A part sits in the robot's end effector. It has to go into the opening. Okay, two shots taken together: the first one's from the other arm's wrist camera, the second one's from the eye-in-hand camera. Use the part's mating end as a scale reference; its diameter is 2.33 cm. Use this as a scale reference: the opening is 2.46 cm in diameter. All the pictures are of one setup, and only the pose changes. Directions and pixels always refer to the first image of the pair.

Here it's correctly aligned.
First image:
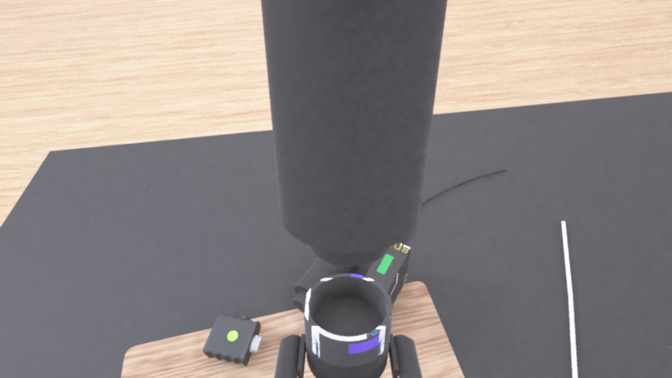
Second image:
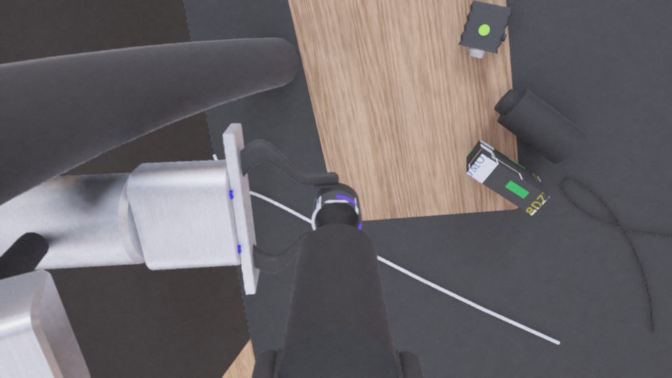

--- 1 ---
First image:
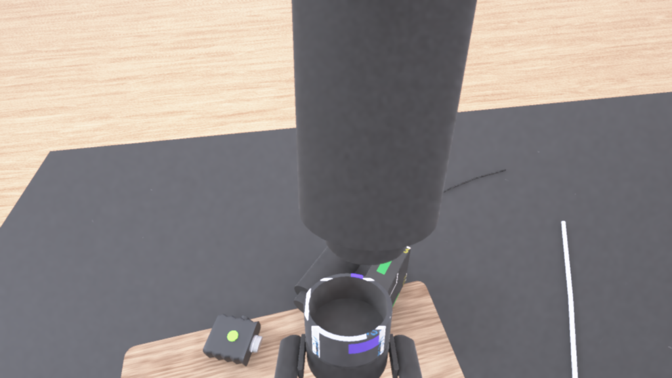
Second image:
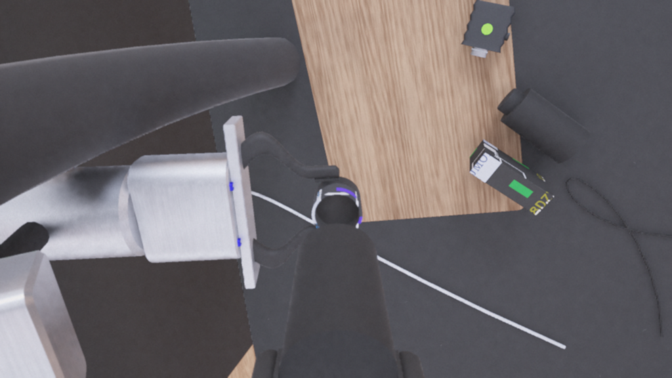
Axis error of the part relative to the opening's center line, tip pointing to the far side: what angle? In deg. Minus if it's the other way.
-1

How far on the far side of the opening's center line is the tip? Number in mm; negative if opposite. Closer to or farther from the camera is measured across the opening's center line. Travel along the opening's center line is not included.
0.4

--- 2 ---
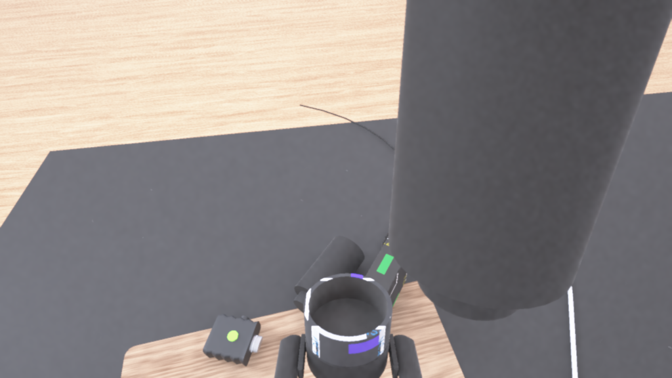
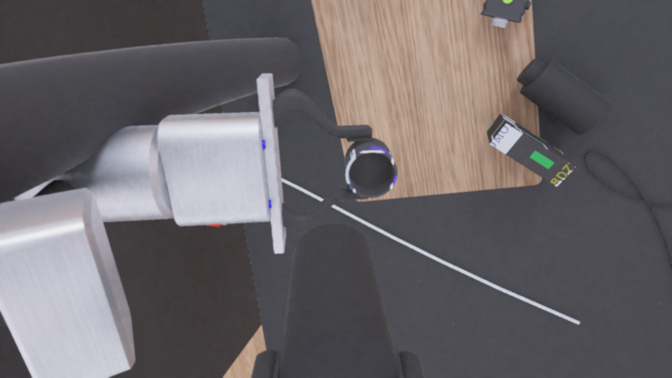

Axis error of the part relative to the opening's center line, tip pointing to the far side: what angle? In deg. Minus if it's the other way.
-2

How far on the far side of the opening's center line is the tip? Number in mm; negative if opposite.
-15.5

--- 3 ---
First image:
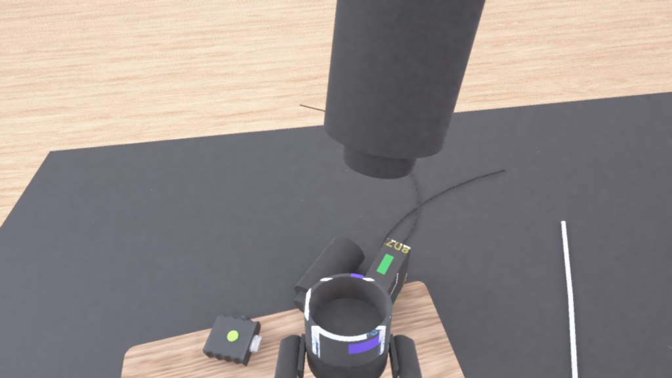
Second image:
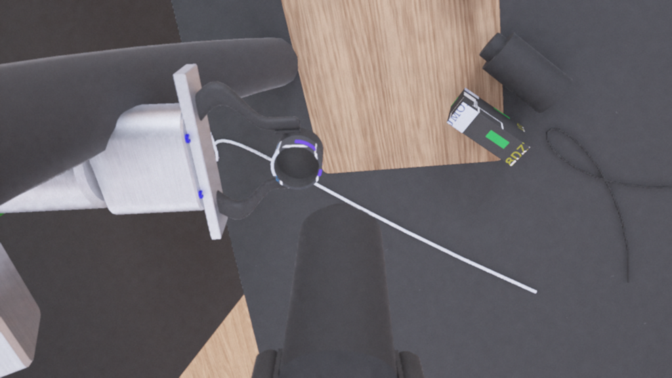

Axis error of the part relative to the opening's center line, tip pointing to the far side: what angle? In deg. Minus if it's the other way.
0

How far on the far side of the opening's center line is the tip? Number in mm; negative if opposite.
24.3
